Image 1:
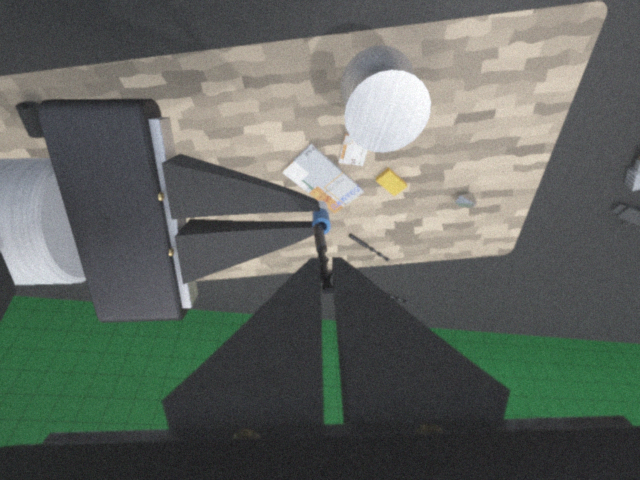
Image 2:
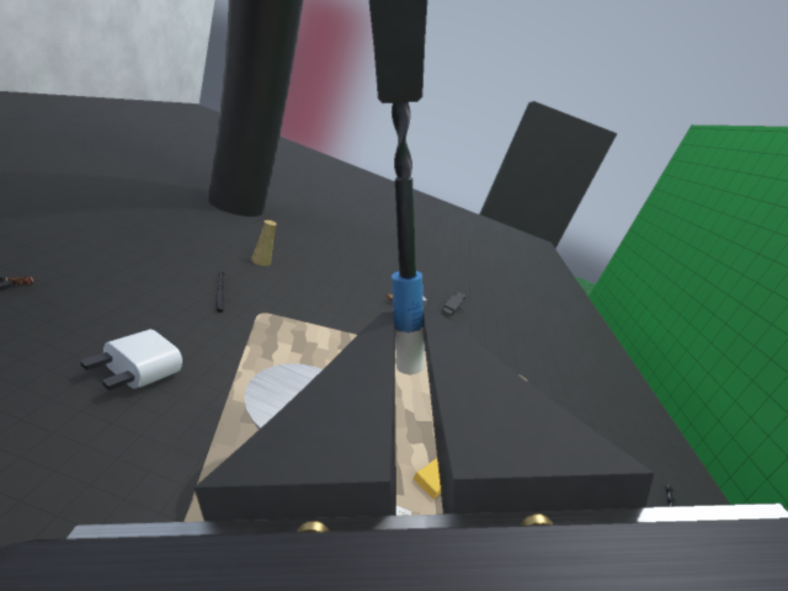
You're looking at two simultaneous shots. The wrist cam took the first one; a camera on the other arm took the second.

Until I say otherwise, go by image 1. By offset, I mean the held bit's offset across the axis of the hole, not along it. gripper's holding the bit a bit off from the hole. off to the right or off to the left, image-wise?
to the left

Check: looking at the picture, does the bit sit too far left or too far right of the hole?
Too far left

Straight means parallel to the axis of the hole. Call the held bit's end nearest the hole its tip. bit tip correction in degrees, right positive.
2

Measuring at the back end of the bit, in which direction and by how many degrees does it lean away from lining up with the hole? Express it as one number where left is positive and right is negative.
-2°
